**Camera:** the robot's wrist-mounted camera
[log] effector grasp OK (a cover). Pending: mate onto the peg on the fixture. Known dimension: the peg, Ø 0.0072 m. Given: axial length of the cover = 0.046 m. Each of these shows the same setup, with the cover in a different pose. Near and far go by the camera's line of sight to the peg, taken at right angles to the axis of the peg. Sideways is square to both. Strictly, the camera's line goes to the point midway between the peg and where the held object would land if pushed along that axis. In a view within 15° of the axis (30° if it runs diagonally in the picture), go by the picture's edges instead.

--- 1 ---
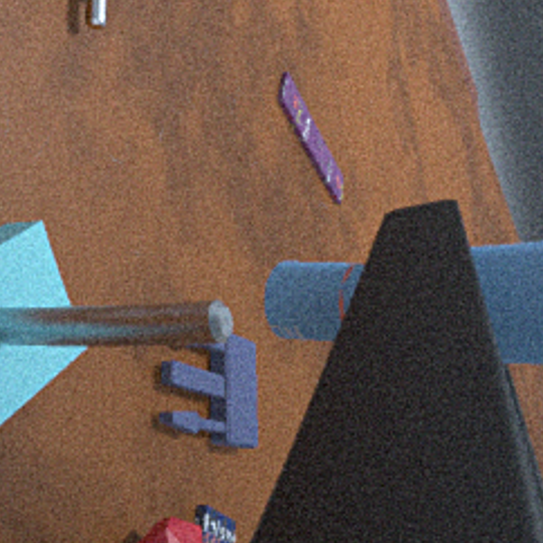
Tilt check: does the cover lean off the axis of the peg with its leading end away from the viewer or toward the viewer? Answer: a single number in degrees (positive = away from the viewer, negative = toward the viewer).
8
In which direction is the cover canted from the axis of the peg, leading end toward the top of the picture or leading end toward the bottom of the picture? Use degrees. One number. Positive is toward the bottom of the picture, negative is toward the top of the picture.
-8
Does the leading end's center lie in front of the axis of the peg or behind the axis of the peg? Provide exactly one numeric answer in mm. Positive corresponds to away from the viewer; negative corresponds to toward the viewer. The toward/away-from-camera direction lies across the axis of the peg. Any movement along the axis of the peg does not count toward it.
-2.5
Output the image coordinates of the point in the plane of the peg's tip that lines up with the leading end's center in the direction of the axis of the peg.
(216, 305)

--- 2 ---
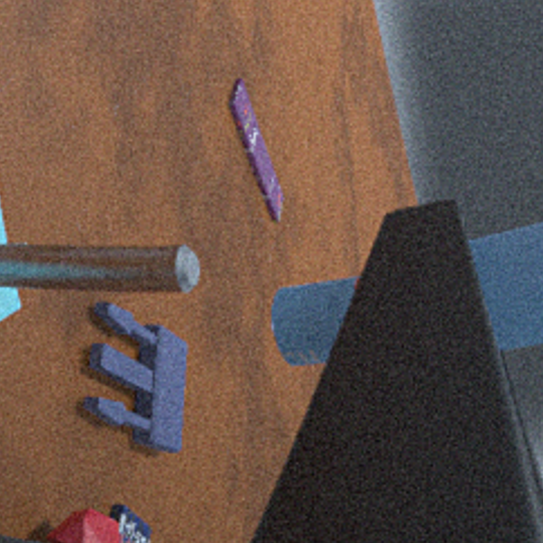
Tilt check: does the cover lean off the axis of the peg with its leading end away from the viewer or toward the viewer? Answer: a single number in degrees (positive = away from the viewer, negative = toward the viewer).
5
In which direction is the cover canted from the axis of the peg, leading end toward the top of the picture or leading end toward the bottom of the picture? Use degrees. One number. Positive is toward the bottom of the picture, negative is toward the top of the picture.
5
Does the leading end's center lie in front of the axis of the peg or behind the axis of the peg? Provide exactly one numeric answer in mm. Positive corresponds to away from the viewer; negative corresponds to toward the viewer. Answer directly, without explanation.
5.1
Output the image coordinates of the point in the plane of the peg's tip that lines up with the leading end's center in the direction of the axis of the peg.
(208, 328)

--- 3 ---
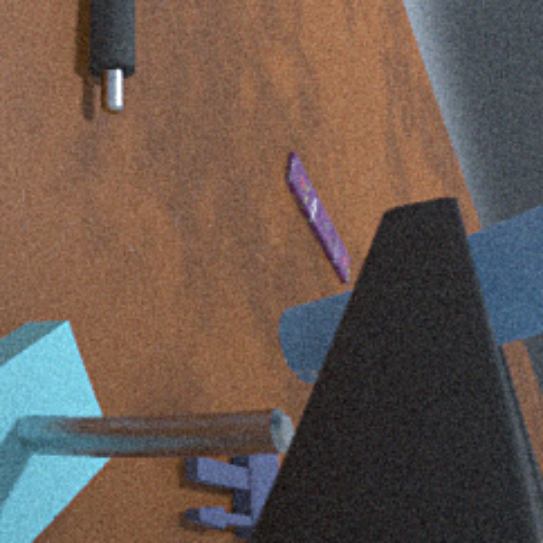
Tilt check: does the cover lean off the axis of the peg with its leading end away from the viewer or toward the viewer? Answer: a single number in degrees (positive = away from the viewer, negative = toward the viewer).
8
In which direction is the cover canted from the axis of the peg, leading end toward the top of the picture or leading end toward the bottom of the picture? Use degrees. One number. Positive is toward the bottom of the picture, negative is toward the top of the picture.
7
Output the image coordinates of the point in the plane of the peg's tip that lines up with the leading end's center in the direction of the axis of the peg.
(272, 349)

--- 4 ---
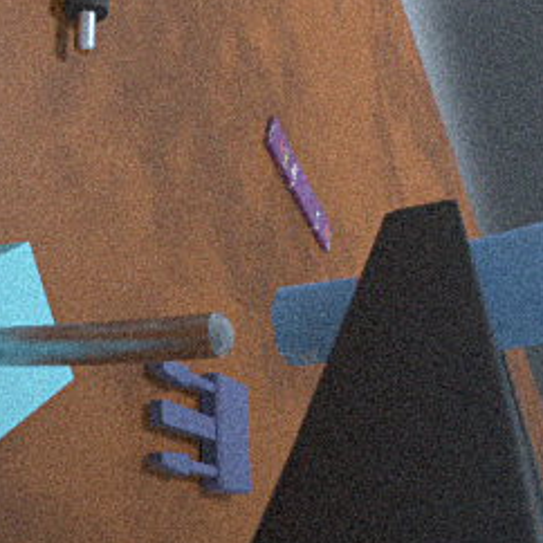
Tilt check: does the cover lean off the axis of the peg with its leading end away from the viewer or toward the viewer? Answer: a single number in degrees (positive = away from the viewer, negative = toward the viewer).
0
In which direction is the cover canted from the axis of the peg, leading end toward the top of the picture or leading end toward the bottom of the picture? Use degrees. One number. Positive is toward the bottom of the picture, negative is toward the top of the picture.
0
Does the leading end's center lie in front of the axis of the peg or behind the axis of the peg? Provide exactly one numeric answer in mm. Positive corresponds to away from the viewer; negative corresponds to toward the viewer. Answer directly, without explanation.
0.0
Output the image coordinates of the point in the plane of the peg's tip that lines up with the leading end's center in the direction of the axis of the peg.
(226, 333)

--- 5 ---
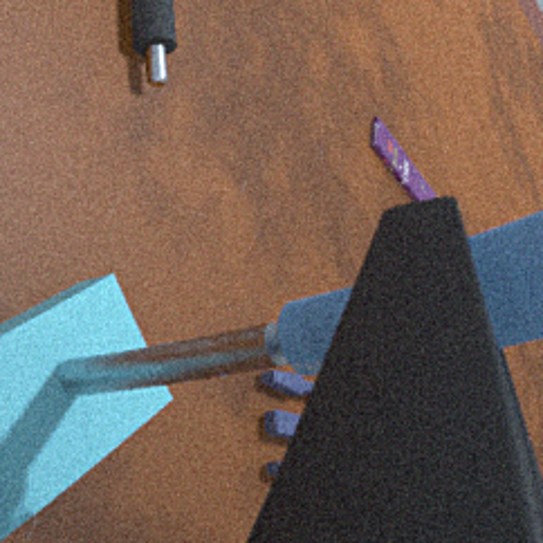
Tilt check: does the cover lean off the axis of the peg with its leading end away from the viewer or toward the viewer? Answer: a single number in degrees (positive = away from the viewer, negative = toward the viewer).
0
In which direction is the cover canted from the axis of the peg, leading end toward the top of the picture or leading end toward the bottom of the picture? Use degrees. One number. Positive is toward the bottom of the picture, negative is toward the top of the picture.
0
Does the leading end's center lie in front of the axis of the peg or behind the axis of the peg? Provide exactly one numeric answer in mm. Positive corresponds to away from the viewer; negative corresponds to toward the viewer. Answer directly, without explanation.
0.0
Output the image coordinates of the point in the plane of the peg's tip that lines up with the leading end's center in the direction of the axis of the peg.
(284, 342)

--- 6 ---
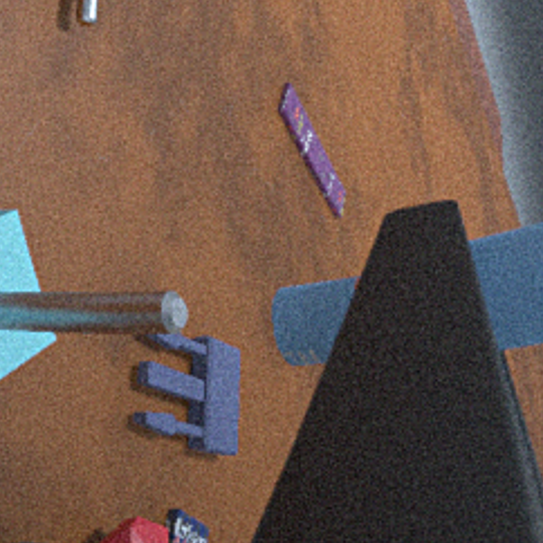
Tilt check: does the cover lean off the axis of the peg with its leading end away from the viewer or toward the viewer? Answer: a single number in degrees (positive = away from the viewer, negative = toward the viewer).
-3
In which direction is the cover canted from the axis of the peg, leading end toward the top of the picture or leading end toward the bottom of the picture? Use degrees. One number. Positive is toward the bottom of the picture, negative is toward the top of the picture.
4
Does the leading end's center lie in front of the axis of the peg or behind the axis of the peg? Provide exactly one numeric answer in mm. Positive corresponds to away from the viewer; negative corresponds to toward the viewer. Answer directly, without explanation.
-1.7
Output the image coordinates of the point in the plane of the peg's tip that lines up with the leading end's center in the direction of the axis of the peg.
(175, 330)

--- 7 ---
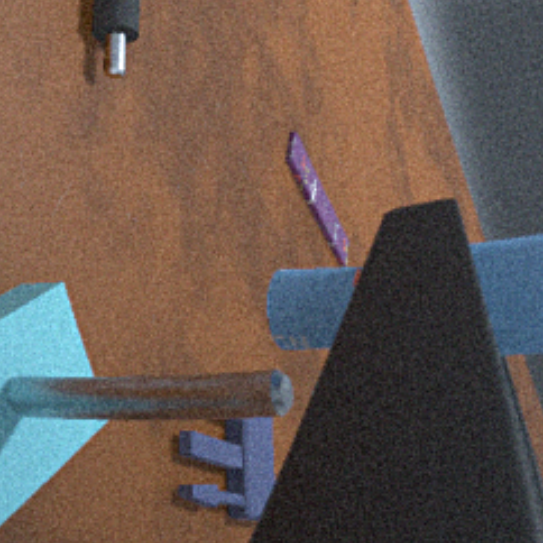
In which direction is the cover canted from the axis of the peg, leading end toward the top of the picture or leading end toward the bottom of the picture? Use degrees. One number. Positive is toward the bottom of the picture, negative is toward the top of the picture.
-5
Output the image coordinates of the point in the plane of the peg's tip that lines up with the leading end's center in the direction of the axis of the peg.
(274, 310)

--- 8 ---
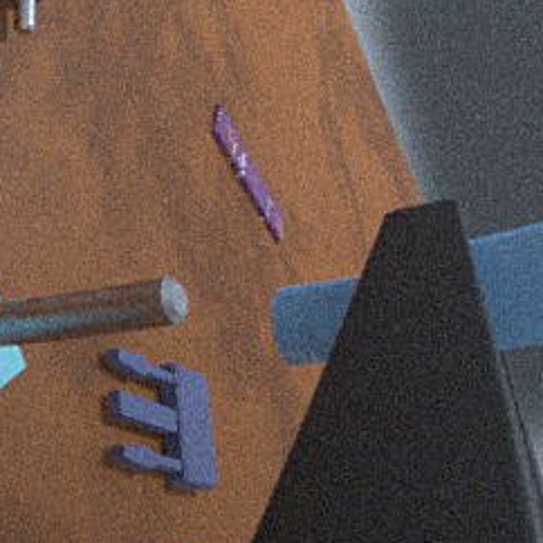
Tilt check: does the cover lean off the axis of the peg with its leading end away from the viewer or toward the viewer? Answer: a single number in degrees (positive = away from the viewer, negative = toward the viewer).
3
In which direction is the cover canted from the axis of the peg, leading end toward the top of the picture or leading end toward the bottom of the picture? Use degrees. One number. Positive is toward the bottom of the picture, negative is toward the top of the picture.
-4
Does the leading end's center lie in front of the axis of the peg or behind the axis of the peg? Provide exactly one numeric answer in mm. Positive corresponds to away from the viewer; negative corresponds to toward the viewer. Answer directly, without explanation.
7.6
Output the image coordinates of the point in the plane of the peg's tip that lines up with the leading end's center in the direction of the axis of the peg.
(210, 340)
